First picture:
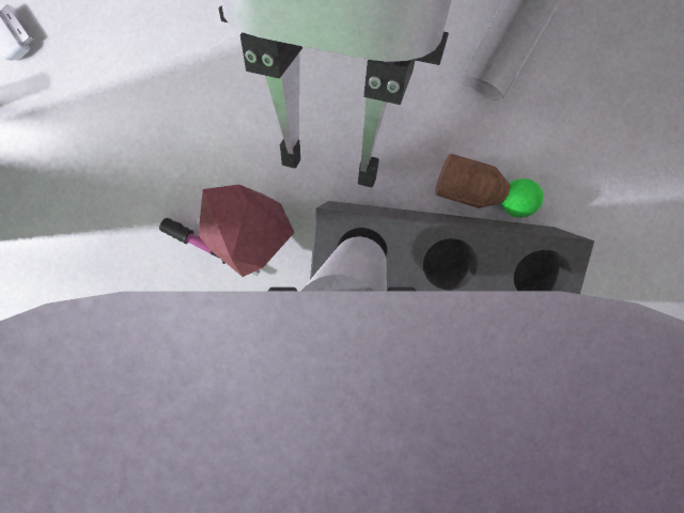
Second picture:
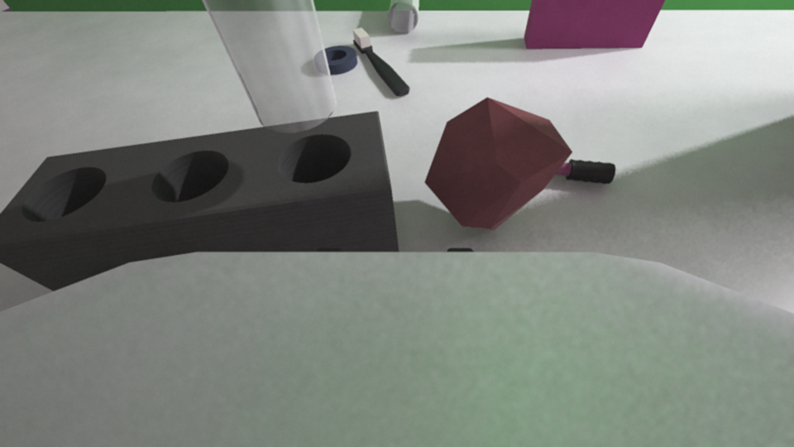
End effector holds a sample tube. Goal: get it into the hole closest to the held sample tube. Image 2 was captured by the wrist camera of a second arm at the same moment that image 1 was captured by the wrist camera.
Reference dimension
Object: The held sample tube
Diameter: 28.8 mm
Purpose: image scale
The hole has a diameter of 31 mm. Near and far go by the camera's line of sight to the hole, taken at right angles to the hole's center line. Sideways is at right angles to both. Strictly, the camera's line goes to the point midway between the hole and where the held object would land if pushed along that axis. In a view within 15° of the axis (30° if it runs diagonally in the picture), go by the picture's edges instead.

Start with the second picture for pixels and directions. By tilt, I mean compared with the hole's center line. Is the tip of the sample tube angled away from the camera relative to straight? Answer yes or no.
yes
